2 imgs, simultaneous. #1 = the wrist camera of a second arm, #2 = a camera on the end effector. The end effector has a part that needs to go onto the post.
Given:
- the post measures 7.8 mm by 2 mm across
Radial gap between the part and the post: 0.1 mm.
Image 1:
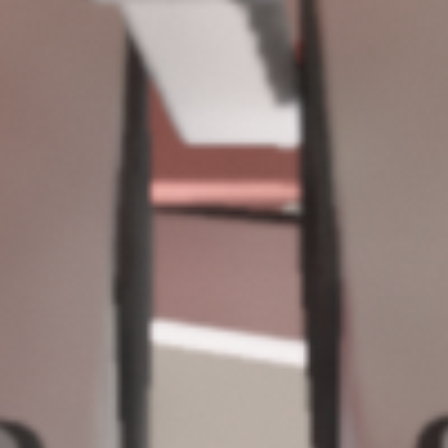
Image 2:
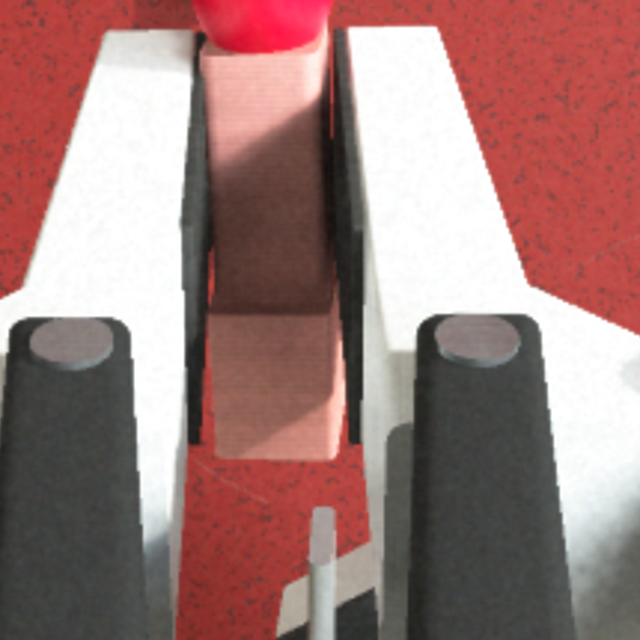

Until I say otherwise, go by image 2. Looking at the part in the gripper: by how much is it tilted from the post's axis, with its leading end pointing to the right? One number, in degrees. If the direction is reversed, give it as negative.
2
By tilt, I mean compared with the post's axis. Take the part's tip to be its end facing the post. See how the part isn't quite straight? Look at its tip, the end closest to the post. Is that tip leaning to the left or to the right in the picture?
Right
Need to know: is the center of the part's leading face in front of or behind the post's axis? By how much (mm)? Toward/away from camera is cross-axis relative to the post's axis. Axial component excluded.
1.0 mm behind
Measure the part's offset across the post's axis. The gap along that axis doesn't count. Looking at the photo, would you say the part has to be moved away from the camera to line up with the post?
No
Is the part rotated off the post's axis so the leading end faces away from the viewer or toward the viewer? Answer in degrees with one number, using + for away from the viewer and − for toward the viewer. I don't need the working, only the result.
-9
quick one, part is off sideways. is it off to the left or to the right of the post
to the left
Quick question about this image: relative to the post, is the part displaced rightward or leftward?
It's displaced leftward.
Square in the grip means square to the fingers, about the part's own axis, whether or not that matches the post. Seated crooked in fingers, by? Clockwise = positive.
+7°
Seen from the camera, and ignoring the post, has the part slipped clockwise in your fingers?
Yes
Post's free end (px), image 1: (242, 127)
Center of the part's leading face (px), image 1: (242, 111)
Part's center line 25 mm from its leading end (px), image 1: (211, 153)
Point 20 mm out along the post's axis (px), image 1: (259, 179)
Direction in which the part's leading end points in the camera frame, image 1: [0.07, -0.11, -0.99]
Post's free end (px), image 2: (322, 535)
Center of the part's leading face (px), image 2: (285, 416)
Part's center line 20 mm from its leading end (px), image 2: (273, 193)
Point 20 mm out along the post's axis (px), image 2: (322, 342)
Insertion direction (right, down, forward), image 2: [0.02, 0.90, 0.44]
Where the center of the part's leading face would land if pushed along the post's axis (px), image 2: (286, 527)
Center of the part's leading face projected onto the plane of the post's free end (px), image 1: (231, 75)
